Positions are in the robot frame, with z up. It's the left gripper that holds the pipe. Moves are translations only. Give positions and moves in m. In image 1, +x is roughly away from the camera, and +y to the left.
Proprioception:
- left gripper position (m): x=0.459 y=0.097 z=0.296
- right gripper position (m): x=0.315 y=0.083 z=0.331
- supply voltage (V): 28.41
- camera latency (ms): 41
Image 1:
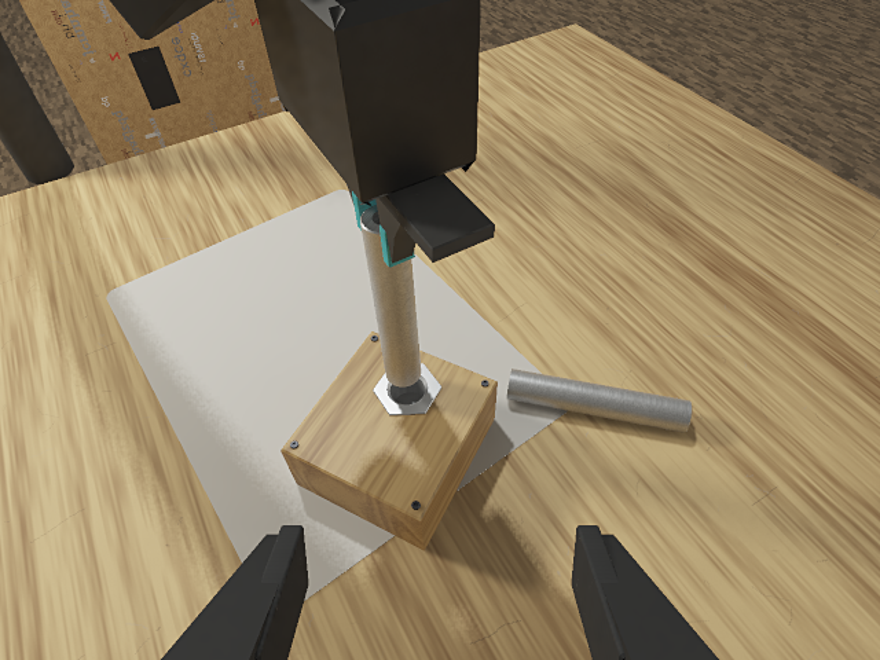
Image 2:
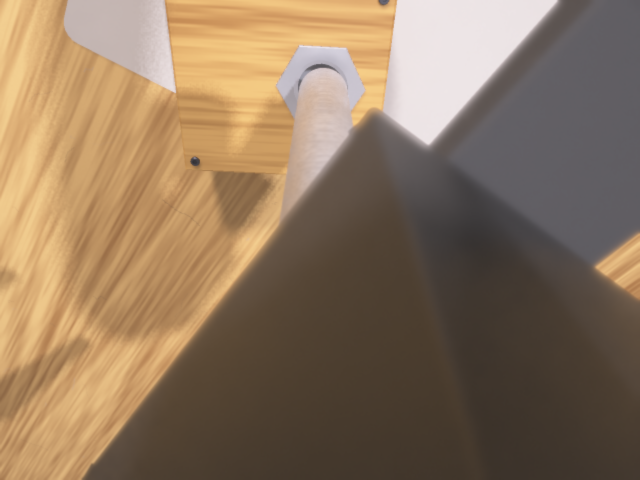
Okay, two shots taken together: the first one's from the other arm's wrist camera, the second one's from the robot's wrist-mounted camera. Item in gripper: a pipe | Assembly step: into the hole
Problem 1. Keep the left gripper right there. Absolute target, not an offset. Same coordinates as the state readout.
x=0.459 y=0.097 z=0.296
